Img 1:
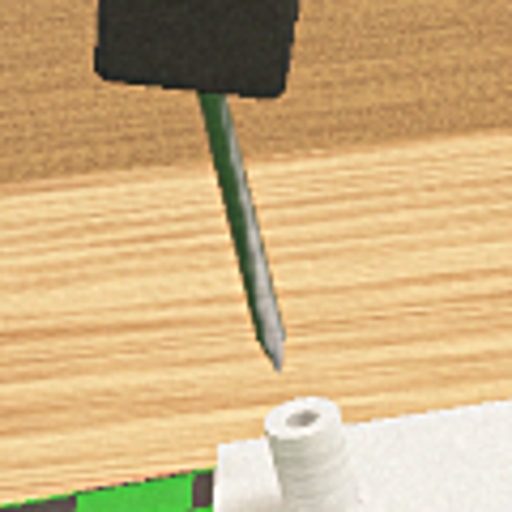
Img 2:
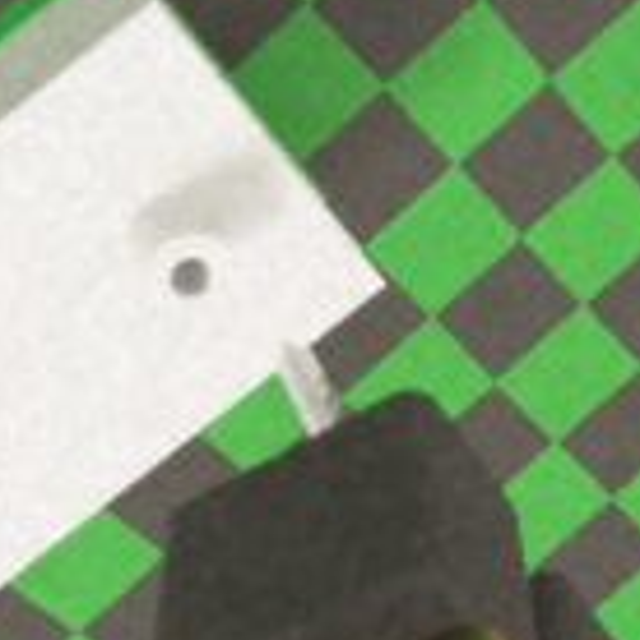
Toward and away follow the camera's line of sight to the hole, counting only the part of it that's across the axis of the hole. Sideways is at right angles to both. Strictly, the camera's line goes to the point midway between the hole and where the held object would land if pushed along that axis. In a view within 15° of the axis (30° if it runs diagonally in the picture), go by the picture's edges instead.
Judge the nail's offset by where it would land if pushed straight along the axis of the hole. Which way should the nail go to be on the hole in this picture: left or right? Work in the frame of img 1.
right

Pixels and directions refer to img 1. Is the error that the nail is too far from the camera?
Yes
